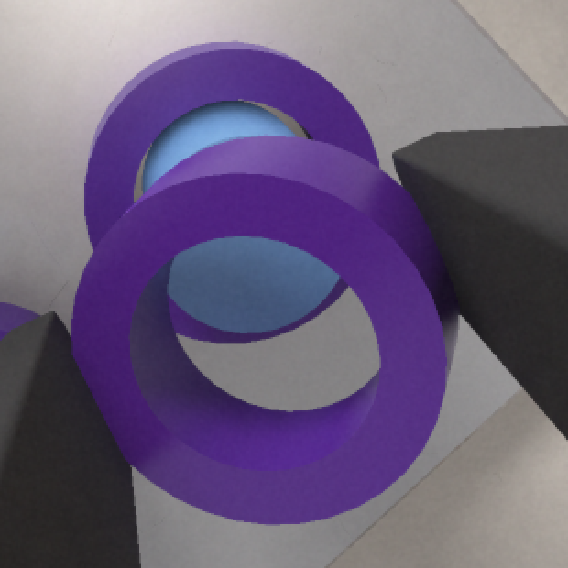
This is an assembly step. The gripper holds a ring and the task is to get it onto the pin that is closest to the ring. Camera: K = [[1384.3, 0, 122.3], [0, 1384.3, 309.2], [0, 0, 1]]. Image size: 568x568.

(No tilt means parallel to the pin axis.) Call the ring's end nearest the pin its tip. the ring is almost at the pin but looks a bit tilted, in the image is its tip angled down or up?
its tip is angled up.
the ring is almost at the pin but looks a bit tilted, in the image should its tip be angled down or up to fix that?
its tip should be angled down.
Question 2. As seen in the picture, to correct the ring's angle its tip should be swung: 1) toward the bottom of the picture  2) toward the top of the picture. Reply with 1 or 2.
1
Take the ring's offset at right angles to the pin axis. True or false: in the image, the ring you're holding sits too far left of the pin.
False
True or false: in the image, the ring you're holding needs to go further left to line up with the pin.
True
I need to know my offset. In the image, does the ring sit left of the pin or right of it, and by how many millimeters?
Right of it, 2 mm
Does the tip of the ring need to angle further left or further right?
Further left
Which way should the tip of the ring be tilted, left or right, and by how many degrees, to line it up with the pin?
Left, 18 degrees
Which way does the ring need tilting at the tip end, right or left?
Left
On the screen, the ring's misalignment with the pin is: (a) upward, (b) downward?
(b) downward
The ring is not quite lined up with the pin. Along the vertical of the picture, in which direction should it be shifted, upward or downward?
Upward
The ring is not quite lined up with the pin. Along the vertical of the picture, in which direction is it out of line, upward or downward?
Downward
